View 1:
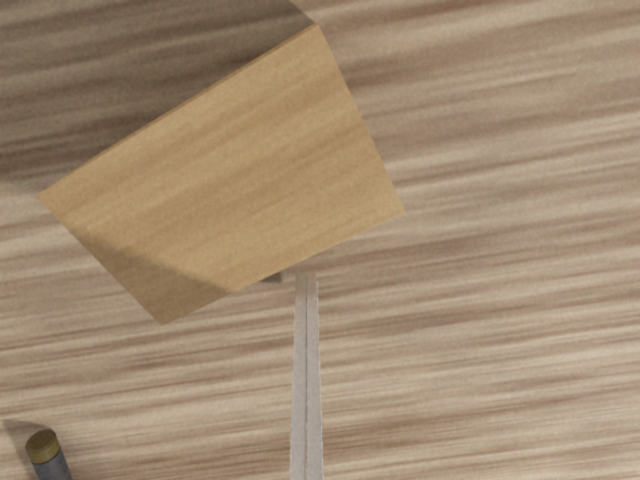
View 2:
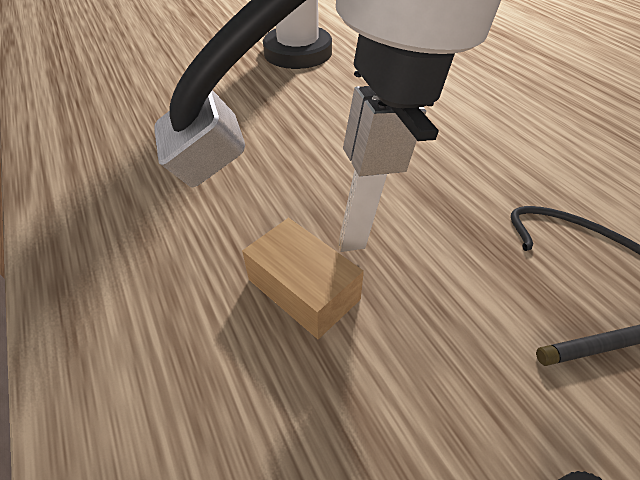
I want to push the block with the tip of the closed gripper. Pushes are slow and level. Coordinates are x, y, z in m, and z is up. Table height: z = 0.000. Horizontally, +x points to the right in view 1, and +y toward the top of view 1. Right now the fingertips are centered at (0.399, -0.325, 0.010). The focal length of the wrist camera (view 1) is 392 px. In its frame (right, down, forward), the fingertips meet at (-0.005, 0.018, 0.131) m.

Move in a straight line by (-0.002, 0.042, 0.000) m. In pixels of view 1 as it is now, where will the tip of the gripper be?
(296, 173)

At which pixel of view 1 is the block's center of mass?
(236, 178)

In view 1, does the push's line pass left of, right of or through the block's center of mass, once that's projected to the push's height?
Right of it

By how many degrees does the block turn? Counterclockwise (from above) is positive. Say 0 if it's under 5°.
29
